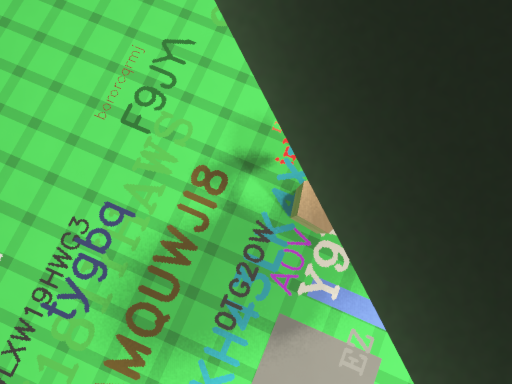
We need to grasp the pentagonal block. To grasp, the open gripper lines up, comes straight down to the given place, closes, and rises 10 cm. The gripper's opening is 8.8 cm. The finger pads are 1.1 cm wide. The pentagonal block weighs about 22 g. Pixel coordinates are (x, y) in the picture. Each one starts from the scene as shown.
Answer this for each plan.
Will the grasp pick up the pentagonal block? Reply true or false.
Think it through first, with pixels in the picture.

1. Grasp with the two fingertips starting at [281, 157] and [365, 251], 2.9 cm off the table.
Way in: clear.
The fingers overlap it by 0.7 cm from their tips.
Width at the pads: 3.6 cm
Once gripped, the pads press on it head-on.
Weight: about 22 g
Center of mass: [318, 205], 0.2 cm horizontally from the middle of where it's gripped
The pads can hold that.
Answer: true

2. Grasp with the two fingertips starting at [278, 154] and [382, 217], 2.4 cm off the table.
Way in: clear.
The fingers overlap it by 1.2 cm from their tips.
They meet a corner or a slope.
That's too steep for friction to hold.
Answer: false

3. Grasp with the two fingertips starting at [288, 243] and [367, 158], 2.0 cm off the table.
Way in: clear.
The fingers overlap it by 1.6 cm from their tips.
Width at the pads: 3.6 cm
Once gripped, the pads press on it about 20° from head-on.
Weight: about 22 g
Center of mass: [318, 205], 0.2 cm horizontally from the middle of where it's gripped
The pads can hold that.
Answer: true

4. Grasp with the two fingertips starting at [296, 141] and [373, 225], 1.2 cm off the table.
Way in: clear.
The fingers overlap it by 2.4 cm from their tips.
They meet a corner or a slope.
That's too steep for friction to hold.
Answer: false

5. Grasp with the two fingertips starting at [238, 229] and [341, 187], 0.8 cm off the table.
Way in: clear.
The fingers overlap it by 2.8 cm from their tips.
Width at the pads: 3.5 cm
Once gripped, the pads press on it about 20° from head-on.
Weight: about 22 g
Center of mass: [318, 205], 0.7 cm horizontally from the middle of where it's gripped
The pads can hold that.
Answer: true

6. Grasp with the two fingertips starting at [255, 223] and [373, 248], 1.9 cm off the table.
Way in: clear.
The fingers overlap it by 1.7 cm from their tips.
They only catch its edge, so the first finger pushes it aside.
Answer: false
